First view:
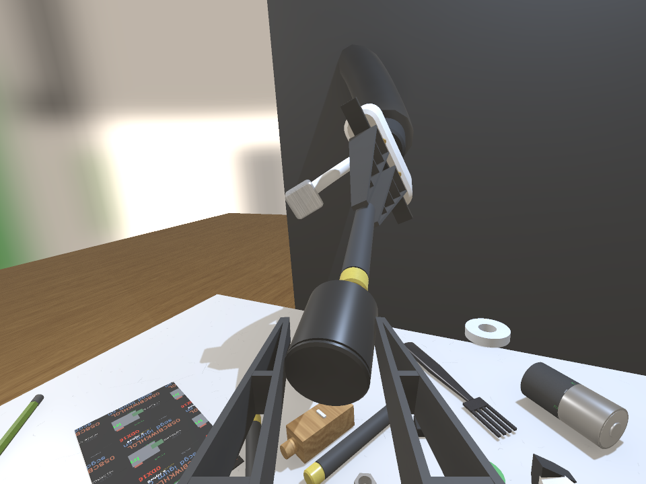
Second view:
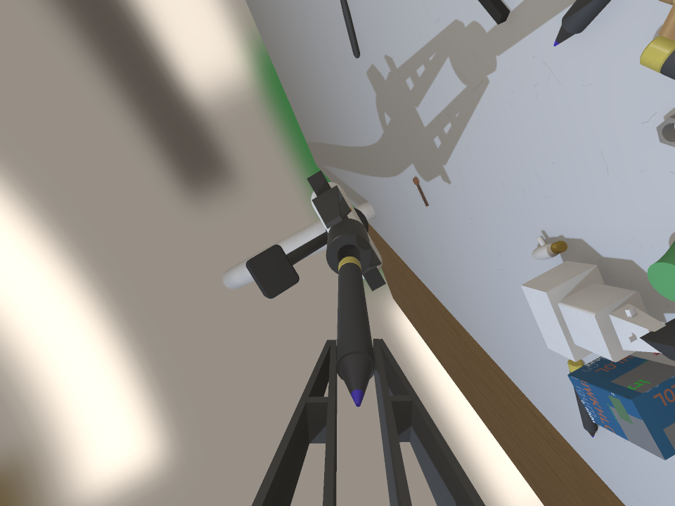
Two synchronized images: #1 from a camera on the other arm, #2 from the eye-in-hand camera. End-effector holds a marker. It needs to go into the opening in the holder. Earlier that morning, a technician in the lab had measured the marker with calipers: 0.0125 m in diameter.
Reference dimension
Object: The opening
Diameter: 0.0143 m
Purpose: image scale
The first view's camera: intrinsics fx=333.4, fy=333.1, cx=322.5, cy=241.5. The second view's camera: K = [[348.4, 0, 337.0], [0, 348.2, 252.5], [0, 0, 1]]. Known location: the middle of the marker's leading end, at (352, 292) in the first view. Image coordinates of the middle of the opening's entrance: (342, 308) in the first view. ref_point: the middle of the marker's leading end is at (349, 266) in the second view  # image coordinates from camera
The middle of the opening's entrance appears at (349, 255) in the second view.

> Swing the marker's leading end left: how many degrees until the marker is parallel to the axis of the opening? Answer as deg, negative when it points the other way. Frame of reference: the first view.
+2
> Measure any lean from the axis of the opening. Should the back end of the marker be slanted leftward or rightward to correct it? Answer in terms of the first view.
It should be slanted rightward.
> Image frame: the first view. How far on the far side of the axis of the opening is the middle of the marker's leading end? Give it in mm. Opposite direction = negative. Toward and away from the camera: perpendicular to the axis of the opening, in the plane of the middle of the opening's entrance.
-2
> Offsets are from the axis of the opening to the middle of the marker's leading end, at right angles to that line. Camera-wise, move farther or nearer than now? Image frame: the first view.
Farther
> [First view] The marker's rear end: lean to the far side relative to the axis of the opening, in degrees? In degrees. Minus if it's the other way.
+1
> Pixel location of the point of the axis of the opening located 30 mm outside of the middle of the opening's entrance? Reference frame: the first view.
(353, 267)
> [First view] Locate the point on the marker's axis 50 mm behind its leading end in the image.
(361, 238)
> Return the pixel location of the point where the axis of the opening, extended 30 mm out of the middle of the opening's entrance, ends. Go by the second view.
(350, 277)
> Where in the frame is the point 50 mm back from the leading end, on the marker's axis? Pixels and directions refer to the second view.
(352, 308)
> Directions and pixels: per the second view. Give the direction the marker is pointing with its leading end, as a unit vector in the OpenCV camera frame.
[0.01, -0.32, 0.95]
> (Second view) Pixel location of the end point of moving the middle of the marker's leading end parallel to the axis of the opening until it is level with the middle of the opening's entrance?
(349, 260)
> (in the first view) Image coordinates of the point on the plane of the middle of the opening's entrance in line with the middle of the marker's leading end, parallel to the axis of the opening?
(348, 306)
